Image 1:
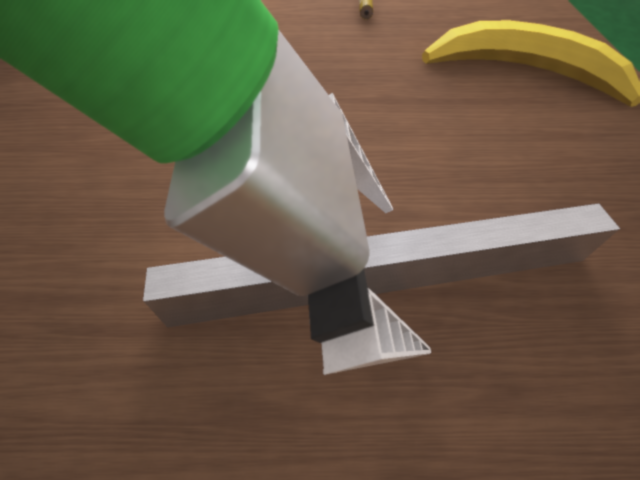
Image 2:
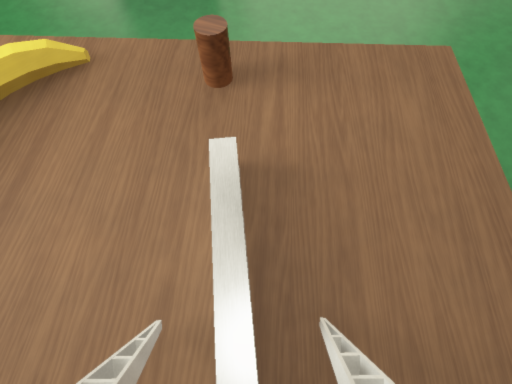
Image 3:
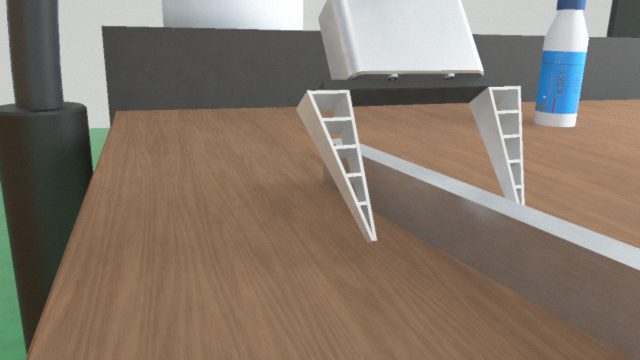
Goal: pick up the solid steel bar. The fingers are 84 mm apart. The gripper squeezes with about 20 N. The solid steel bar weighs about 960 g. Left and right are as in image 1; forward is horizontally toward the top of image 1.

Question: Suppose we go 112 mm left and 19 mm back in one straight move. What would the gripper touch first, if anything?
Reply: Nothing
